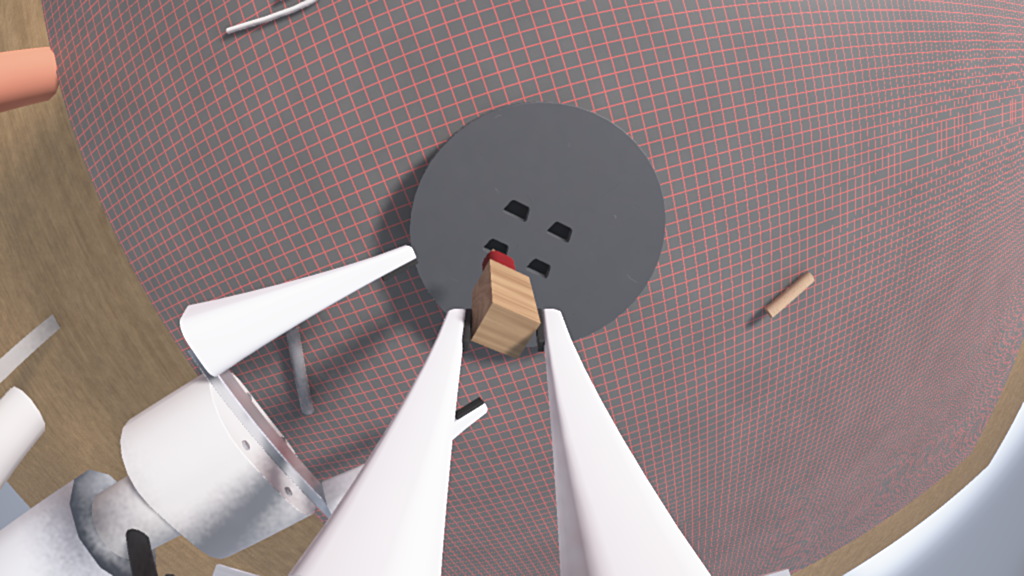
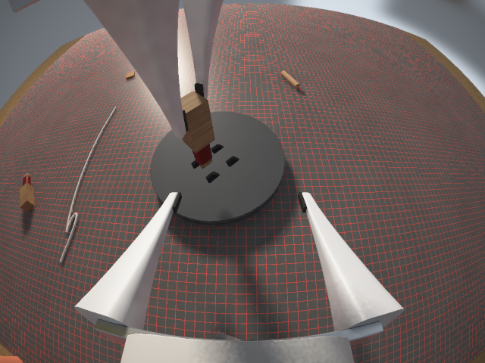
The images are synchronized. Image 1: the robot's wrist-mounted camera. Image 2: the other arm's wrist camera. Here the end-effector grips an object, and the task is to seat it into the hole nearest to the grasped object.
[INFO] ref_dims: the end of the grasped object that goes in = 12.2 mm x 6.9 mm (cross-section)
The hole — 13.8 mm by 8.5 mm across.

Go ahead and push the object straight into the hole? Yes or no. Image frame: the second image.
No. Move the object 3.0 mm to the right and 1.3 mm toward the viewer. Then push it straight in.
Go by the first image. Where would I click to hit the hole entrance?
(497, 248)
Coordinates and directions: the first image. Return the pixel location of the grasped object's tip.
(497, 257)
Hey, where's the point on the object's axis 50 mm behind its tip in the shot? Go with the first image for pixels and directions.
(502, 305)
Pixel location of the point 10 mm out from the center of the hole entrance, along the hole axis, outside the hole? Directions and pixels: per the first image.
(497, 255)
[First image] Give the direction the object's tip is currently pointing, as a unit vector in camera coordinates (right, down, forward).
[-0.07, -0.44, 0.90]
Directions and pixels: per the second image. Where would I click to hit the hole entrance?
(212, 176)
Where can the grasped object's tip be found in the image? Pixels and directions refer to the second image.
(205, 164)
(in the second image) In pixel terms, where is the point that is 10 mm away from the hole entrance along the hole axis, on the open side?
(210, 170)
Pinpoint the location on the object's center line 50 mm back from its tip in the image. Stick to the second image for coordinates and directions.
(194, 122)
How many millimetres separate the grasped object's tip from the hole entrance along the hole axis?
20.1 mm
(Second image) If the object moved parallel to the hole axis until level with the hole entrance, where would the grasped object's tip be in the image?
(208, 176)
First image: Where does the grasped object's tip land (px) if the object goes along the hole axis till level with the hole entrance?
(495, 242)
